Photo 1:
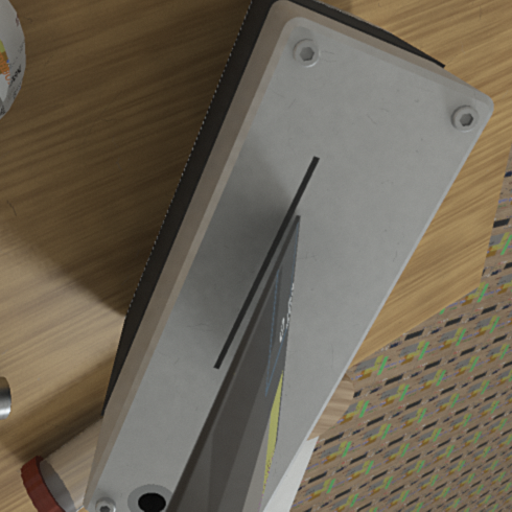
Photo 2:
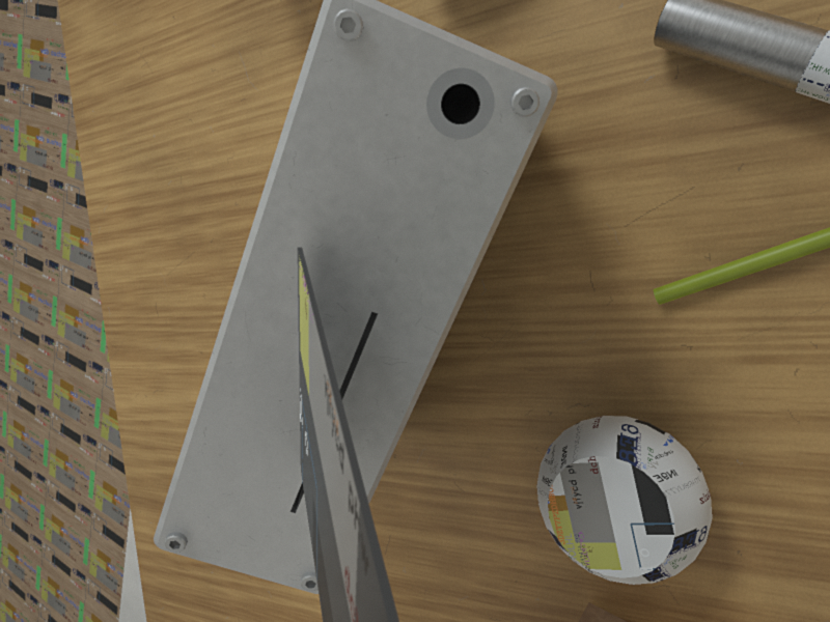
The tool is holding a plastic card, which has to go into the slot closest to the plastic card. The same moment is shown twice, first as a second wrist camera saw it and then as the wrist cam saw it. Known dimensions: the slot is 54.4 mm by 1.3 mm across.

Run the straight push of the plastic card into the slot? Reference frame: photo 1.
No. Tilt the plastic card's back end 13 degrees to the right and 9 degrees further from the camera, pivoting on its tip. Turn it 19 degrees clockwise, as seen from its back end. Shift the plastic card 3 mm to the left and 15 mm nearer to the camera. Then slide it straight in.
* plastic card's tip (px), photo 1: [286, 333]
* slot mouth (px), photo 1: [263, 270]
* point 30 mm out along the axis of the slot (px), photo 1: [273, 355]
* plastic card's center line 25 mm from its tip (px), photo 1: [266, 397]
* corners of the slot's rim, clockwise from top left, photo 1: [311, 160], [318, 162], [220, 366], [214, 364]
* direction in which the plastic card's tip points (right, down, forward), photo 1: [0.22, -0.26, 0.94]
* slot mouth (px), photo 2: [331, 419]
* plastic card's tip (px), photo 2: [301, 368]
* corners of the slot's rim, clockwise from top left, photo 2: [370, 315], [376, 317], [296, 510], [291, 508]
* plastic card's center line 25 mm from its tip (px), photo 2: [315, 446]
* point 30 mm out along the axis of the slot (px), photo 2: [312, 510]
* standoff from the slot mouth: 3 mm
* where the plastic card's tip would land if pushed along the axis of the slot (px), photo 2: [303, 362]
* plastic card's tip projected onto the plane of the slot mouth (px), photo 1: [285, 326]
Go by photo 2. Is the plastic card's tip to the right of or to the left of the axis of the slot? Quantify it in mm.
9 mm left
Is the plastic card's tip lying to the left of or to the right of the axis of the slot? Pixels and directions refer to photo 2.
left
